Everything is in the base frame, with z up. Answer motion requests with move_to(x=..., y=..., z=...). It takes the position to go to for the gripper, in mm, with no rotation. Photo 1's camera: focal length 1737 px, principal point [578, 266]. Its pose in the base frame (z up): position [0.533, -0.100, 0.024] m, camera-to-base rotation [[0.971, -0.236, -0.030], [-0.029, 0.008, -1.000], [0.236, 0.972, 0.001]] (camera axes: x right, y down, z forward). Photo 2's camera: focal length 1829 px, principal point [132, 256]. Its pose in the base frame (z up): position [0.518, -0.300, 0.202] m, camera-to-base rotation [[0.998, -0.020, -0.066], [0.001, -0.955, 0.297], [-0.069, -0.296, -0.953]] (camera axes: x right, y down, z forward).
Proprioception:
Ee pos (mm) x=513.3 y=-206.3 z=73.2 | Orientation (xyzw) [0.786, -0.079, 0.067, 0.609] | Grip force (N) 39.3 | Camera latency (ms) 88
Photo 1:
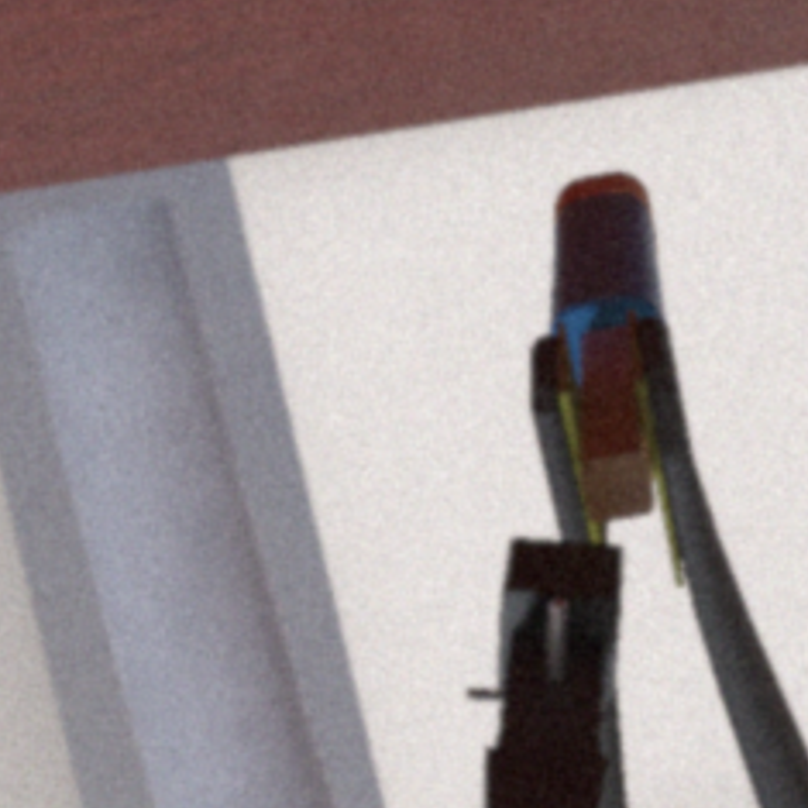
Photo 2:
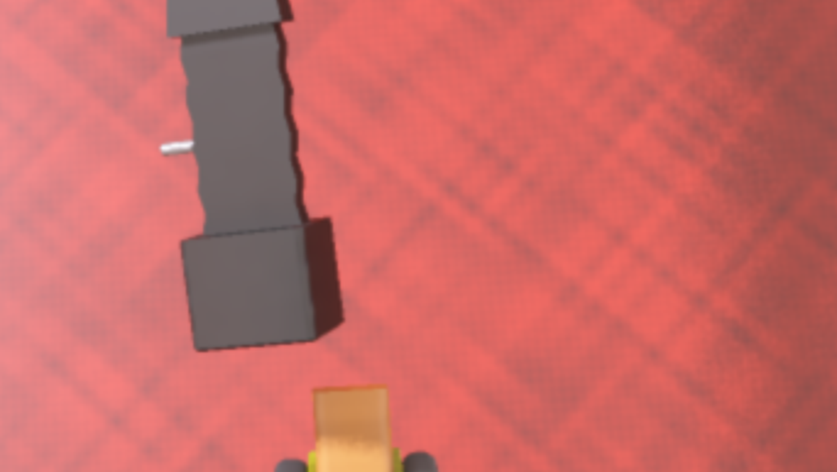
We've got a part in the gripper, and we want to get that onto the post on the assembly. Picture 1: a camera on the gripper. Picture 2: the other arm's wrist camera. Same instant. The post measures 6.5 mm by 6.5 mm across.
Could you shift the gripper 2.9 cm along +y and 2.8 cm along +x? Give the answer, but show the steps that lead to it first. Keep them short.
Now at x=513.3 y=-206.3 z=73.2
Move by x=28.0 y=29.0 z=0.0
x: 513.3 + 28.0 = 541.3
y: -206.3 + 29.0 = -177.3
z: 73.2 + 0.0 = 73.2
Answer: move_to(x=541.3, y=-177.3, z=73.2)

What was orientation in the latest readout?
[0.786, -0.079, 0.067, 0.609]

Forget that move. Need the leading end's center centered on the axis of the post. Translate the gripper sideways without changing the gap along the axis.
move_to(x=519.9, y=-204.2, z=67.3)
